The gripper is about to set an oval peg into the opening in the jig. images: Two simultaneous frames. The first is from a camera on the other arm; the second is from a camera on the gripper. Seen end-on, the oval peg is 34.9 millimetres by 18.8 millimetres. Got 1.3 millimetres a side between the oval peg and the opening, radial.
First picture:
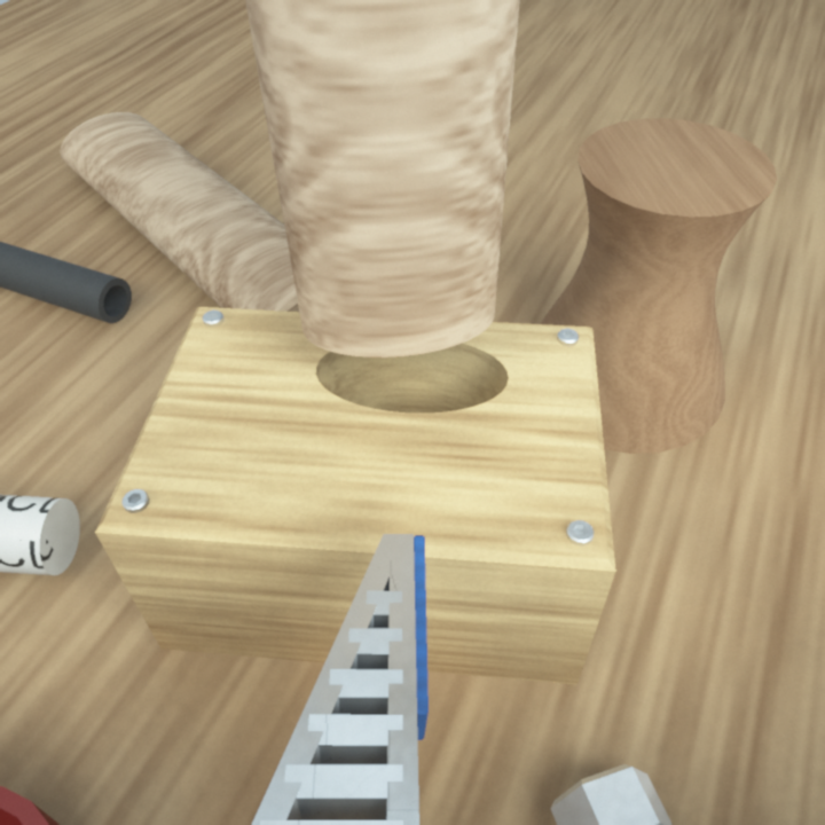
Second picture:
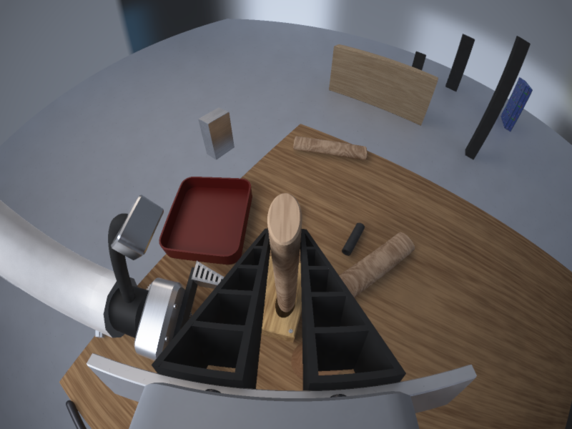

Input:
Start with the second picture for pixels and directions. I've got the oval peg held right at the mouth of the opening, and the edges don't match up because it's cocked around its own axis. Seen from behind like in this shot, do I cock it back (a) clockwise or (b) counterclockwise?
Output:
a
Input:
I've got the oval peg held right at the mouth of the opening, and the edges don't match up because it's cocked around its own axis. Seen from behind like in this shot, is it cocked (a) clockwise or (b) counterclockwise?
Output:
b
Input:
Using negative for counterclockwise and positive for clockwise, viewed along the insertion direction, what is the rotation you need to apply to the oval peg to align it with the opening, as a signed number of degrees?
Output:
+12°
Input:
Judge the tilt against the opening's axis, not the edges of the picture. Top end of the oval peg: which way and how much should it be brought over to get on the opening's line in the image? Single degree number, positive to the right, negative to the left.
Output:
2°
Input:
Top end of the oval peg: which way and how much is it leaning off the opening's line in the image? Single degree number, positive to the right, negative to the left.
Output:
-2°
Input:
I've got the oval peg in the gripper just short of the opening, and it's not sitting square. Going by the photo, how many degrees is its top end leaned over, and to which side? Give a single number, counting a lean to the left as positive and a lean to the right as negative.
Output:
2°
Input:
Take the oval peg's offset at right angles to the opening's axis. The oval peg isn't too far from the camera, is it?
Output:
Yes, it is.
